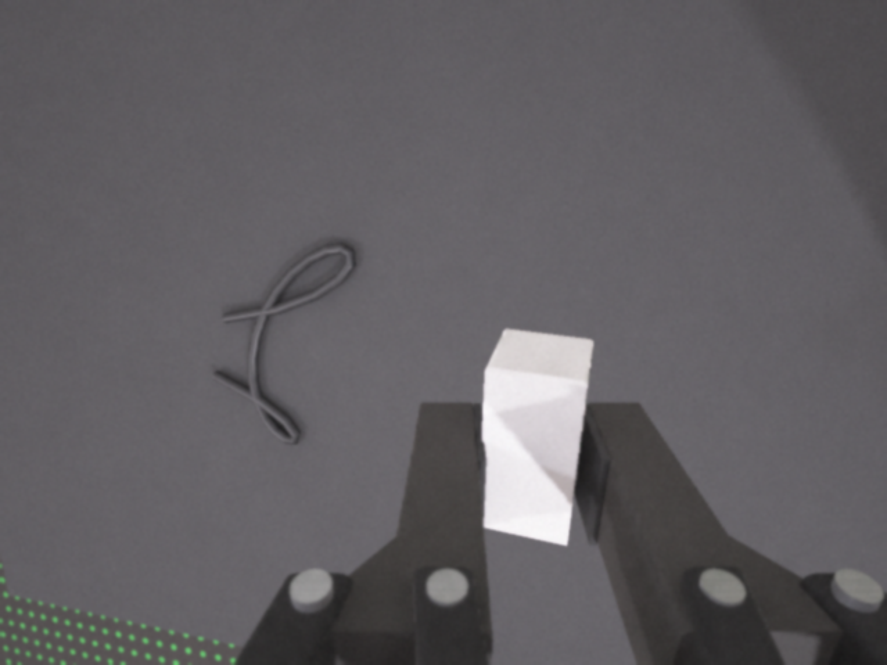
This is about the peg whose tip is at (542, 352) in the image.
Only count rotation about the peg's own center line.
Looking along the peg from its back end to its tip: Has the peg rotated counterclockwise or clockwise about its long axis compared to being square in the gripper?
Counterclockwise

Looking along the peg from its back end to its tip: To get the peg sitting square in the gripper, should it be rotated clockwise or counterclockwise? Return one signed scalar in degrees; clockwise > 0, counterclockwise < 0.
17
